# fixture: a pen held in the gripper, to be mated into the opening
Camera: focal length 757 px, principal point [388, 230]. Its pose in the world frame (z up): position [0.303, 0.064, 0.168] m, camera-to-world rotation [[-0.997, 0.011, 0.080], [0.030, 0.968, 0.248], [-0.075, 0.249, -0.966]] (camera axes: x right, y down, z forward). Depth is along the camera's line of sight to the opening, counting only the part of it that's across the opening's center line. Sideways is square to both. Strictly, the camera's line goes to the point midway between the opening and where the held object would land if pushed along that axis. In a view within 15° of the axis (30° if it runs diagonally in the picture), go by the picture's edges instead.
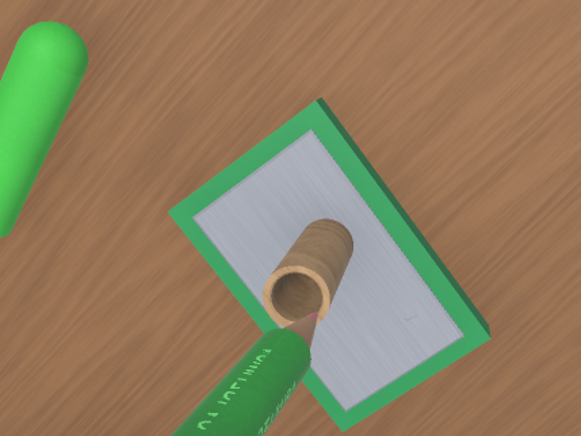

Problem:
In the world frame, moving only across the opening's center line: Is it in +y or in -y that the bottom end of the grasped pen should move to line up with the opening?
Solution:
-y

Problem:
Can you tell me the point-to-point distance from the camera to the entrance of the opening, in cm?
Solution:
15.3 cm

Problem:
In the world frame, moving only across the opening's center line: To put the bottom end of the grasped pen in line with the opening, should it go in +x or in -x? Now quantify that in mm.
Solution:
+x, 5 mm

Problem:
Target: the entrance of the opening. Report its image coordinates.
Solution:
[296, 298]

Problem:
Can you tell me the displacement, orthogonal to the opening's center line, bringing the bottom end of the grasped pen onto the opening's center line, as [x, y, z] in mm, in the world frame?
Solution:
[4.9, -1.2, 0.0]

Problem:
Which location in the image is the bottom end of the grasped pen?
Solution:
[315, 314]

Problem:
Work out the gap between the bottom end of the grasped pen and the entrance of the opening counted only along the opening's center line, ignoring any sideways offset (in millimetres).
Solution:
6 mm

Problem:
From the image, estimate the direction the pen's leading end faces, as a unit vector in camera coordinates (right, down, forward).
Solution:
[0.20, -0.26, 0.95]

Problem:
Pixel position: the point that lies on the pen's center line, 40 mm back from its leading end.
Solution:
[234, 417]

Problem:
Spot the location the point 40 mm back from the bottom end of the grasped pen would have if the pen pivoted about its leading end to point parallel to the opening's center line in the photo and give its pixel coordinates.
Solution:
[268, 415]

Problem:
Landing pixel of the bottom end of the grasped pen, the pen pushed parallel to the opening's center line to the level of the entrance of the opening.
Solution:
[320, 303]

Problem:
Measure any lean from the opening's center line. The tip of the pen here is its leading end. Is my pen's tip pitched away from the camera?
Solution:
No.

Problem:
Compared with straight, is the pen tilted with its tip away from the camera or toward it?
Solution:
It's tilted with its tip toward the camera.
